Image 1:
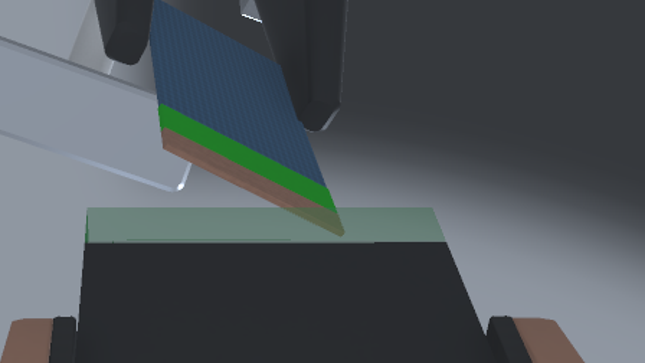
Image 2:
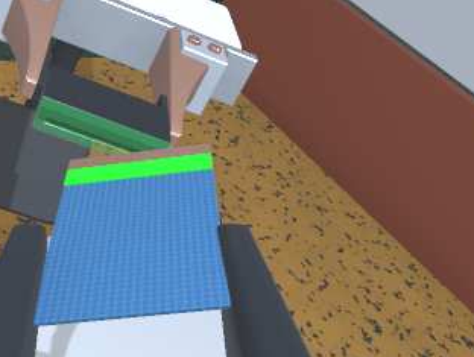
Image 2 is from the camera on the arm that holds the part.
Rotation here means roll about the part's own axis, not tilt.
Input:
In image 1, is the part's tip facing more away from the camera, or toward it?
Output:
Toward
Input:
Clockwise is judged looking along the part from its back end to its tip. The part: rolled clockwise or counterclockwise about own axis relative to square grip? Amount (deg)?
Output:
Counterclockwise, 9°
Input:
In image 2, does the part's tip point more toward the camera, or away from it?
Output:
Away
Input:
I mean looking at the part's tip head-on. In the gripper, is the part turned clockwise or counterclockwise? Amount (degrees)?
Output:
Clockwise, 9°
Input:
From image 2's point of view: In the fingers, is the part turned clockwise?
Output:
No
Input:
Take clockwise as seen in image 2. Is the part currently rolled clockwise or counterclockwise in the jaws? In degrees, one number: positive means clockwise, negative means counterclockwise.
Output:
-9
